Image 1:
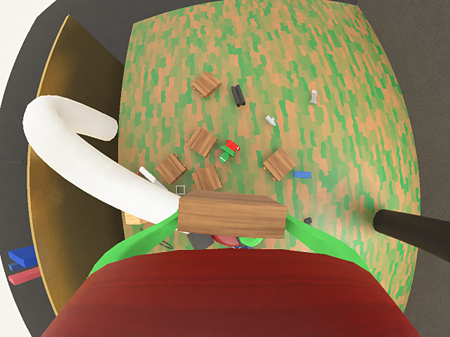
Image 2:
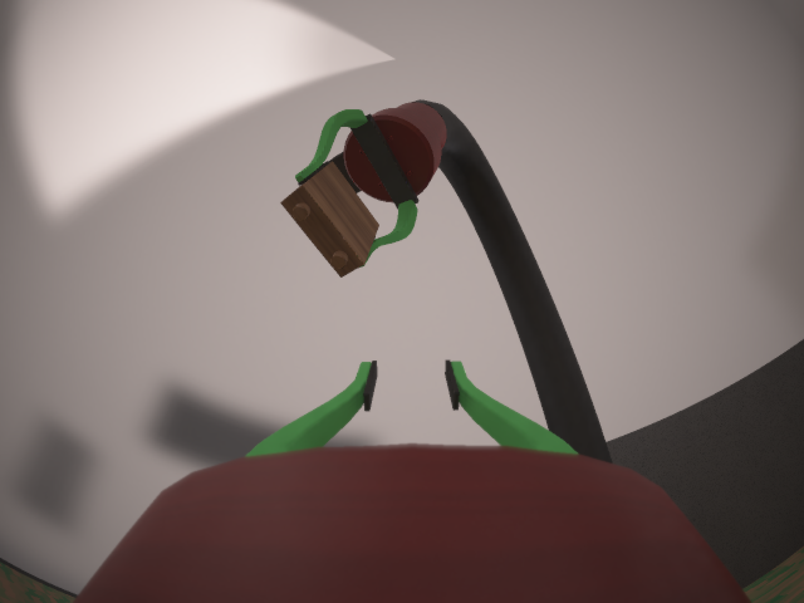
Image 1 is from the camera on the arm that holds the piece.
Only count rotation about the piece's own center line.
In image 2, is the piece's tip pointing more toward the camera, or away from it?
Toward

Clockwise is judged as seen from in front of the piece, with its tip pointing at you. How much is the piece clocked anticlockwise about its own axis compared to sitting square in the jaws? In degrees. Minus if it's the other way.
6

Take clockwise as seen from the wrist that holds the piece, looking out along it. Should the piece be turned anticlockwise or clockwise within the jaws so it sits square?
Anticlockwise
